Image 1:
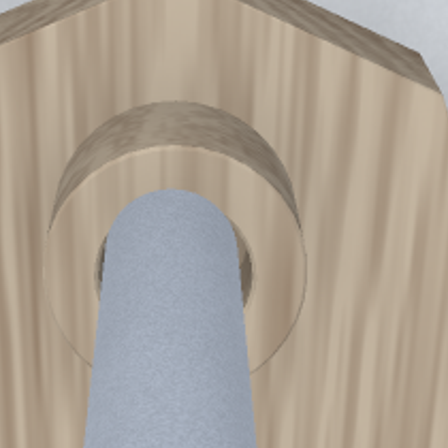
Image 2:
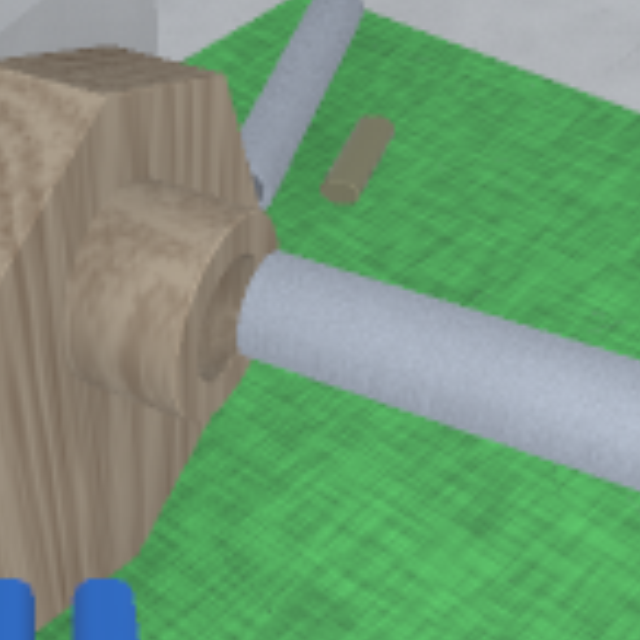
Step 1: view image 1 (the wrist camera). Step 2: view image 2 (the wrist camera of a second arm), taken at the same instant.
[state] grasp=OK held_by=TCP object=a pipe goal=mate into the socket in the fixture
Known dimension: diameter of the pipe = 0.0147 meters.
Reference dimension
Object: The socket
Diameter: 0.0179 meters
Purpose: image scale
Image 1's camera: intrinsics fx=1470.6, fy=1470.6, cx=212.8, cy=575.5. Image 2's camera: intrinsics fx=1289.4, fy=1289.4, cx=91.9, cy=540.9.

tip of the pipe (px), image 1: (171, 253)
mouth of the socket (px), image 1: (175, 278)
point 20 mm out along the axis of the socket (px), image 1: (175, 350)
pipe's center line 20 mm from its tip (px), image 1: (171, 326)
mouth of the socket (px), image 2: (229, 319)
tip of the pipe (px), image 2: (262, 303)
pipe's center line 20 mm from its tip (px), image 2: (400, 348)
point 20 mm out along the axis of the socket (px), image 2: (361, 363)
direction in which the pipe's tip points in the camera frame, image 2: [-0.84, -0.36, 0.39]
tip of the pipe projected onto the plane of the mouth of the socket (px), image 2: (228, 292)
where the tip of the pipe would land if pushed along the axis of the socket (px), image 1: (171, 237)
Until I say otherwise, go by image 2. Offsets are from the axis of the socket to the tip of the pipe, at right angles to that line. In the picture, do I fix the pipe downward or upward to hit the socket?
Fix it downward in the picture.
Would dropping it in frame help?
Yes
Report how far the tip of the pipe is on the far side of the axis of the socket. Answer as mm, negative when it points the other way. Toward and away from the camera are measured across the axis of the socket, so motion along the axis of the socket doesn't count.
-3.7
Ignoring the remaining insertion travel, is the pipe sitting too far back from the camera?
No.
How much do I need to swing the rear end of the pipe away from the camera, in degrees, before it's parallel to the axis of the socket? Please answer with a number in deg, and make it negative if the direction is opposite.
0
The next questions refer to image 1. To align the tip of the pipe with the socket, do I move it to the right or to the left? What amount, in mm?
right, 0.5 mm
